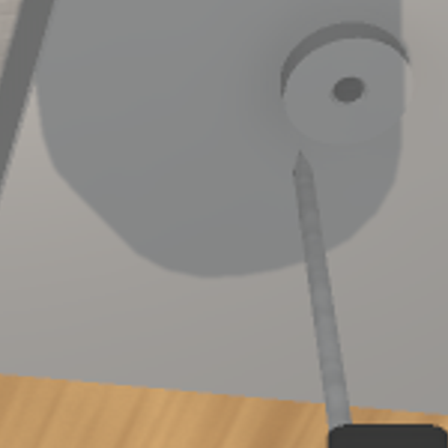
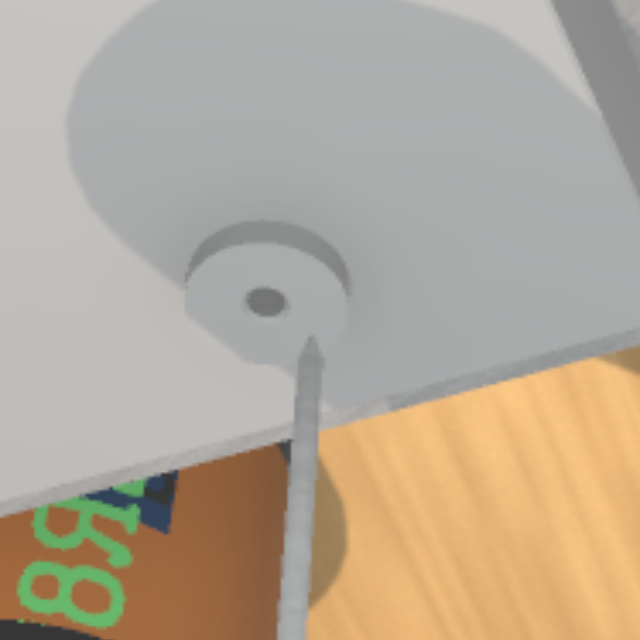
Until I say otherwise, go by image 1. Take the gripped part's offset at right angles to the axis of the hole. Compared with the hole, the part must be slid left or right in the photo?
Right

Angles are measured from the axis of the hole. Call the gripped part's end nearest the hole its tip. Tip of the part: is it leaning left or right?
Right.

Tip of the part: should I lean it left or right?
Left.
